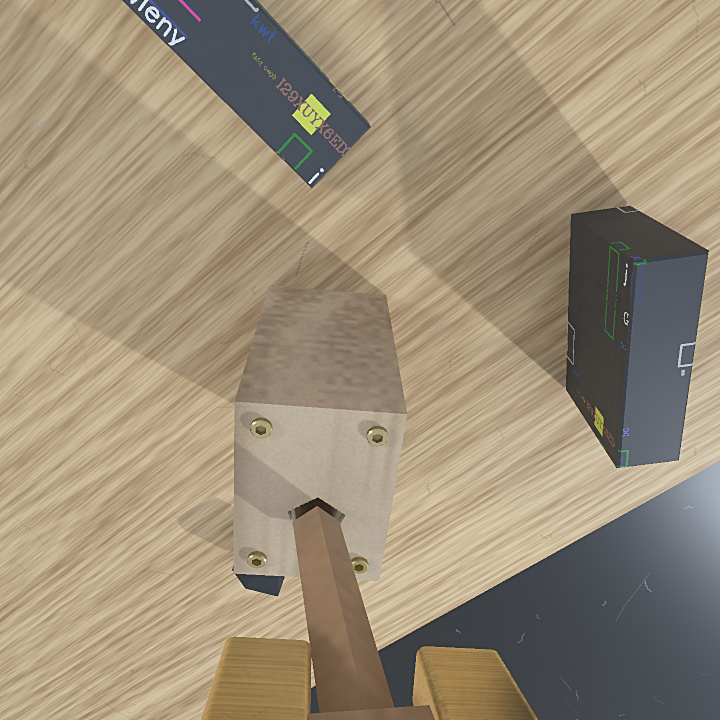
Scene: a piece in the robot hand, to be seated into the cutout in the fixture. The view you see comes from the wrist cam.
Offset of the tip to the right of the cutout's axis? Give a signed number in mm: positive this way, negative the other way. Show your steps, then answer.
Tip at (315, 528), cutout at (315, 520)
Gap along the axis ≈ 2.6 mm
Pushed straight in, it lands at (315, 520)
Its miss has a component of 0.0 px right
Scale that way ≈ 4.47 px/mm
Offset = 0.0 / 4.47 = 0.0 mm
Final answer: 0.0

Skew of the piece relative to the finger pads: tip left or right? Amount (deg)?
left, 7°

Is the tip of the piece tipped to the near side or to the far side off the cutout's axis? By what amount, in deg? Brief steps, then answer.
If it were straight, the piece would be seen about 44° from end-on
It's seen about 29° from end-on
Its back end leans 44 - 29 = 15° to the near side, so its tip points to the far side
Final answer: far side, 15°

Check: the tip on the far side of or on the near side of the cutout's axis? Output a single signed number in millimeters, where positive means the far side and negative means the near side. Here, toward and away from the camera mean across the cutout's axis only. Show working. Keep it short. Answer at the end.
Tip at (315, 528), cutout at (315, 520)
Gap along the axis ≈ 2.6 mm
Pushed straight in, it lands at (315, 520)
Its miss has a component of 0.0 px to the far side
Scale that way ≈ 3.38 px/mm
Offset = 0.0 / 3.38 = 0.0 mm
Final answer: 0.0

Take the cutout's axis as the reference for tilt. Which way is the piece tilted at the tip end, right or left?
Left

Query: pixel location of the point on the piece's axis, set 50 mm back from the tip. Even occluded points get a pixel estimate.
(353, 705)

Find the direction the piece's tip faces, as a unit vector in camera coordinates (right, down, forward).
[-0.18, -0.23, 0.96]

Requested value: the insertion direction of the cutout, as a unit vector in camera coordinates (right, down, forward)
[-0.03, -0.47, 0.88]

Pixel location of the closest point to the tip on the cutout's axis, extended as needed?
(315, 528)
